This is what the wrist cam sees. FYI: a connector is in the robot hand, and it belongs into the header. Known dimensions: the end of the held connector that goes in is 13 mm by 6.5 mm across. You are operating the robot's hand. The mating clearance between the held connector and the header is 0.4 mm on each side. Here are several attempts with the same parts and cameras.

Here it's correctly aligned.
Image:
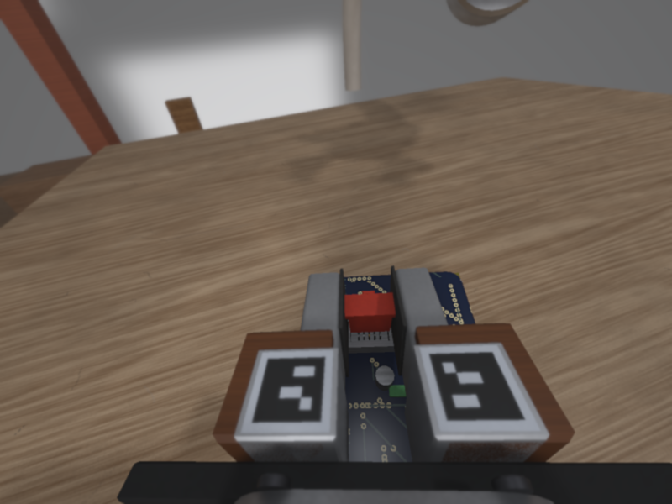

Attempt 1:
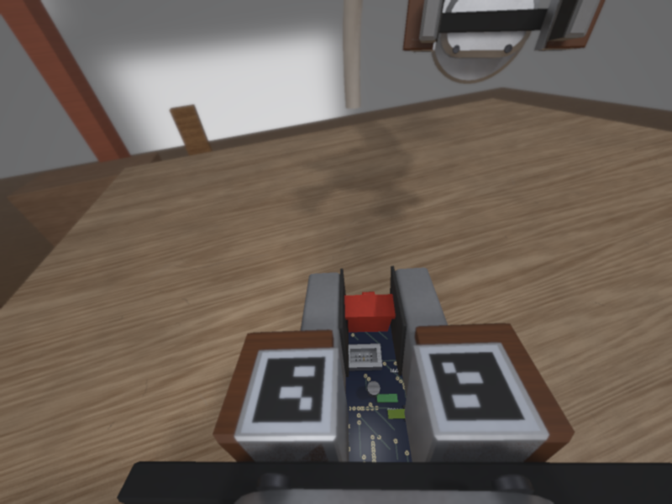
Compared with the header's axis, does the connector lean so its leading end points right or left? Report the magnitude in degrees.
left, 3°

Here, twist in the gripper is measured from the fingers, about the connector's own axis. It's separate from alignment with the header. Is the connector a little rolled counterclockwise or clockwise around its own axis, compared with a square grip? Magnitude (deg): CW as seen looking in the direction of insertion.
0°

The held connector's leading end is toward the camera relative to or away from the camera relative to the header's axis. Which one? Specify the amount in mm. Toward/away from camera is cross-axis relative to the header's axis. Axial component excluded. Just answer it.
toward, 4.2 mm

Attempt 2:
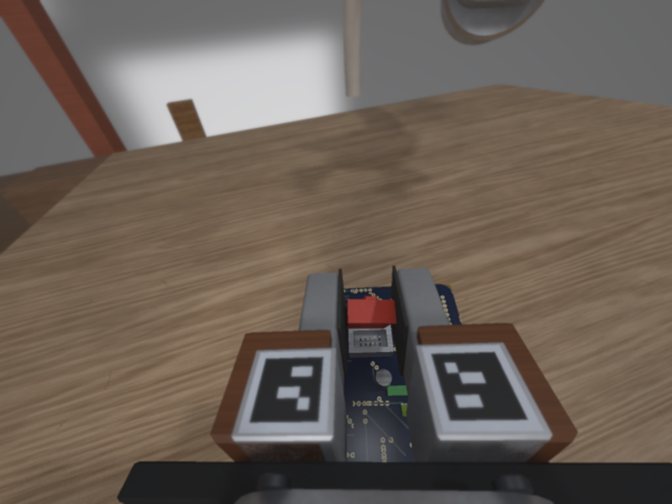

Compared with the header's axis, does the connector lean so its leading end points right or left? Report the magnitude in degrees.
left, 10°

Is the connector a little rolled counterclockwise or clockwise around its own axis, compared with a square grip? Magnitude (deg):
clockwise, 1°

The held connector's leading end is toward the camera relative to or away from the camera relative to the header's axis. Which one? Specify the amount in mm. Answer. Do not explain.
toward, 0.7 mm

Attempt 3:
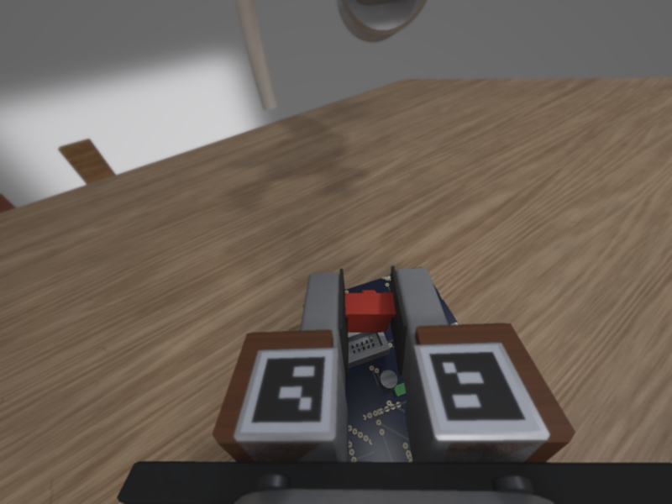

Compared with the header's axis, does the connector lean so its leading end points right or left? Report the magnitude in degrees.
left, 5°

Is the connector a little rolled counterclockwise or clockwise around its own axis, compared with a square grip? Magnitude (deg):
0°

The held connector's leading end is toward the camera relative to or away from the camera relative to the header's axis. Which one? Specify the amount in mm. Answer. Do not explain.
away, 1.1 mm

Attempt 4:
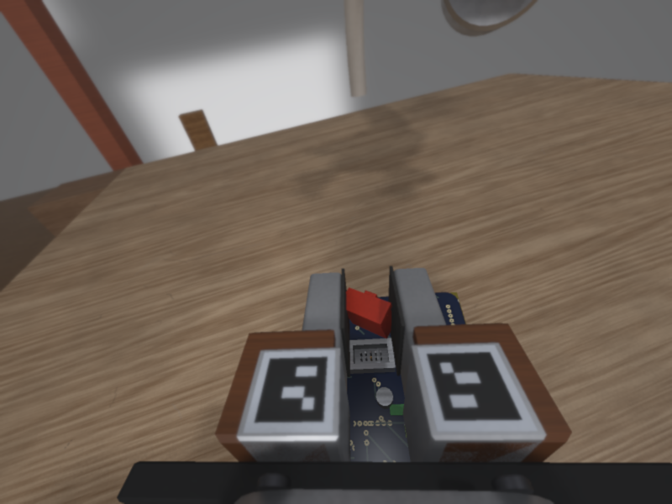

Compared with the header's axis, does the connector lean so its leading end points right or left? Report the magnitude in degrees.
right, 9°

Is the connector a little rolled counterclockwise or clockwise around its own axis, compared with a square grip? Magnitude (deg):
clockwise, 31°

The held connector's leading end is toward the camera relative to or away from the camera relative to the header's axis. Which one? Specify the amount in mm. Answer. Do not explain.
away, 3.7 mm
